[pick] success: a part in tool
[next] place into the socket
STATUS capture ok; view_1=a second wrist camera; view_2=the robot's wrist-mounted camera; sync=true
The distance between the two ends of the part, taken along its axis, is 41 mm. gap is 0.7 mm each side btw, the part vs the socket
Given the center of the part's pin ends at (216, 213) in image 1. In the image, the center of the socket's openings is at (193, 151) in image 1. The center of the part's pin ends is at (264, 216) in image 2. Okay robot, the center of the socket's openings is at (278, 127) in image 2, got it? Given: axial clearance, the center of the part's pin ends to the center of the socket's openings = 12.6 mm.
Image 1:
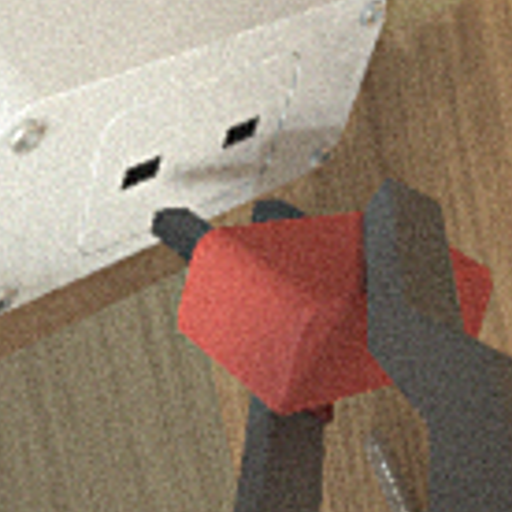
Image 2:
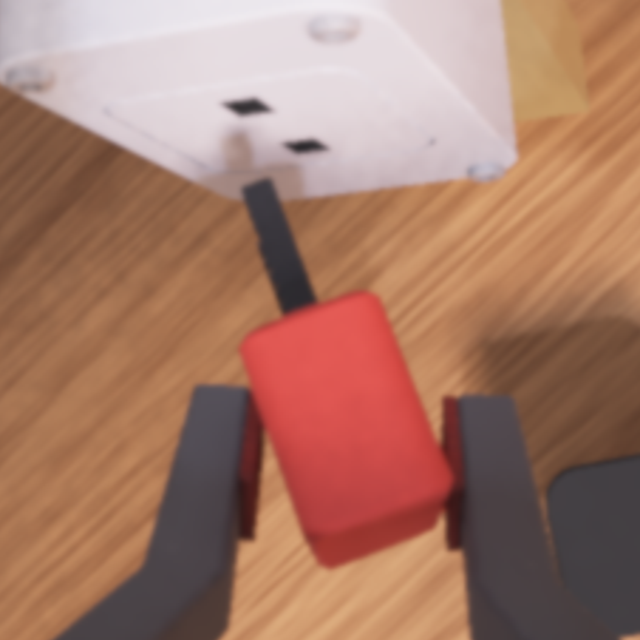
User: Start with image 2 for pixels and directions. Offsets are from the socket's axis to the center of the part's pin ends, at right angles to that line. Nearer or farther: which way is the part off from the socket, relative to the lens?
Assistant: Nearer

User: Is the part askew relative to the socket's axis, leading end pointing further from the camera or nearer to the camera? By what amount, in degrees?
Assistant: 7° further

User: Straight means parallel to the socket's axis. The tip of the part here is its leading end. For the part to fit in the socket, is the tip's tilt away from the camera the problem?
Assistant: Yes

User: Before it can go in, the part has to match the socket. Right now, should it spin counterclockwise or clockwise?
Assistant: counterclockwise

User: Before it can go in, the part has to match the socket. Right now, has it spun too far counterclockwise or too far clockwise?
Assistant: clockwise

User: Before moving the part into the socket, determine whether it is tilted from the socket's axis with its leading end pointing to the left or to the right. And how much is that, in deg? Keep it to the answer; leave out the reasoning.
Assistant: 17° left

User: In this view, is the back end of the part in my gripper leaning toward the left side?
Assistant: No

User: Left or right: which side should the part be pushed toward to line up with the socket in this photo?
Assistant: right

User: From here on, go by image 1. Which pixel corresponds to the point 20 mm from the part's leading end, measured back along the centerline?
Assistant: (297, 269)

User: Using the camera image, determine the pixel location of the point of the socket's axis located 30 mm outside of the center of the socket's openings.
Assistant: (301, 273)

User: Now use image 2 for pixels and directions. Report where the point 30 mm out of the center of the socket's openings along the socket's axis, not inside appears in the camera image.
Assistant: (289, 356)

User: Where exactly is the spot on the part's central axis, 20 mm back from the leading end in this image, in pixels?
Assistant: (318, 363)

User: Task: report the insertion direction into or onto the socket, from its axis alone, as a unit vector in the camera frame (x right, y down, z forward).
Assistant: [-0.04, -0.94, 0.35]

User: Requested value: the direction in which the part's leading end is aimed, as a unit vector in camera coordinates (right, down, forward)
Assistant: [-0.33, -0.83, 0.44]

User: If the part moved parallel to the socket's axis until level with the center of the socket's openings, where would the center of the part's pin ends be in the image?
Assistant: (260, 121)

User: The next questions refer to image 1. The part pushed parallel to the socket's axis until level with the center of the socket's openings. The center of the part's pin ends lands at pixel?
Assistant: (173, 163)

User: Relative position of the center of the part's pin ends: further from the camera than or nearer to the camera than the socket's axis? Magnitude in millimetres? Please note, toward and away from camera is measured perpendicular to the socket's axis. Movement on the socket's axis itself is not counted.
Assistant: 1.5 mm nearer

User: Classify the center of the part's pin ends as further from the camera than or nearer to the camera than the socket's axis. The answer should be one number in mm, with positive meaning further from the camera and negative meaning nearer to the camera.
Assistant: -1.5

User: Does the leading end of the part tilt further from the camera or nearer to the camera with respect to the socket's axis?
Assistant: Further
